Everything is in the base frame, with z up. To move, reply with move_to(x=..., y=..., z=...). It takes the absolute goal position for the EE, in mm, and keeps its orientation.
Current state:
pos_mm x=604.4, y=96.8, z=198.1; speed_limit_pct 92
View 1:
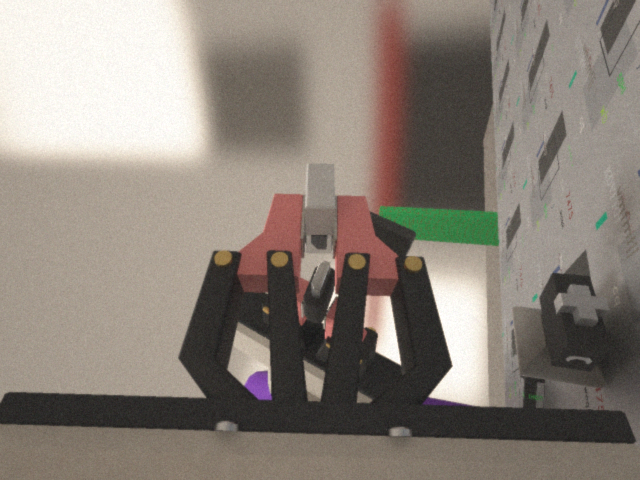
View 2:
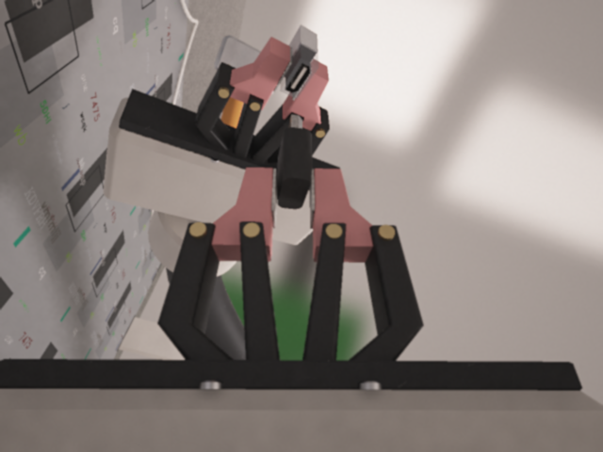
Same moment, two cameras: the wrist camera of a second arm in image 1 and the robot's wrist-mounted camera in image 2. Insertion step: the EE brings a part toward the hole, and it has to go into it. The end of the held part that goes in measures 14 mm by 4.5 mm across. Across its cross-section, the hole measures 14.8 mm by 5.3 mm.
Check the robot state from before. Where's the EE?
x=604.4, y=96.8, z=198.1
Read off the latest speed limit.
92%
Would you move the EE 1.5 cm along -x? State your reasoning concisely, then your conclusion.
Now at x=604.4, y=96.8, z=198.1
Move by x=-15.0, y=0.0, z=0.0
x: 604.4 - 15.0 = 589.4
y: 96.8 + 0.0 = 96.8
z: 198.1 + 0.0 = 198.1
So: move_to(x=589.4, y=96.8, z=198.1)
